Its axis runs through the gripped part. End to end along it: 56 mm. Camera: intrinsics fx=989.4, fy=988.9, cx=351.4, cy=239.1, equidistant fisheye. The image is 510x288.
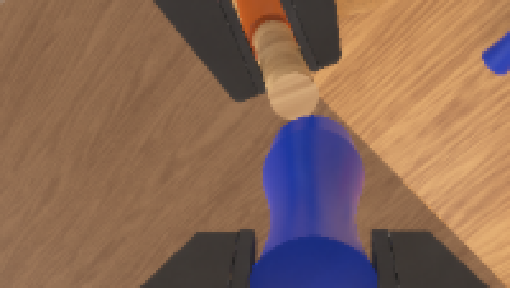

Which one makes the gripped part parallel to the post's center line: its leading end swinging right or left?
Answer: Left

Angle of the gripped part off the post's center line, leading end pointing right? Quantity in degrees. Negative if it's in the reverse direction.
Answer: 6

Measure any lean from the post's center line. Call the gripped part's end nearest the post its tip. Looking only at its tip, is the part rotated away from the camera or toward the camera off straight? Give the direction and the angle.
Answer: Away from the camera, 3°

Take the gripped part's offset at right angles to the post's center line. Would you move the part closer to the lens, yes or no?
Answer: Yes

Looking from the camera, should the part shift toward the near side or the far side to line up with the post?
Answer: Near side

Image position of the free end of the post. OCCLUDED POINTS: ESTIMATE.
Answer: (294, 96)

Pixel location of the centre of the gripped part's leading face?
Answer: (313, 155)

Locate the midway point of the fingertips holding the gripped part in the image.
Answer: (313, 257)

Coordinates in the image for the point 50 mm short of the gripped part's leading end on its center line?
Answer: (313, 277)

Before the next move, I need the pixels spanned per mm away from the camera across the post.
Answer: 4.5

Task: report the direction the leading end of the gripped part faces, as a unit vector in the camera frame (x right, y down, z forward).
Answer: [-0.04, -0.41, 0.91]

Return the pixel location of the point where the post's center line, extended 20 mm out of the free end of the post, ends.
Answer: (304, 125)

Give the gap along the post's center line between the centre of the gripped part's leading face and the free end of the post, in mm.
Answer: 33.0 mm

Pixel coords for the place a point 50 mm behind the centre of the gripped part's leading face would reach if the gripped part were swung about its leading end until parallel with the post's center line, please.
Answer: (358, 278)

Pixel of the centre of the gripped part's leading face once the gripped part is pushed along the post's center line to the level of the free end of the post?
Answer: (294, 104)
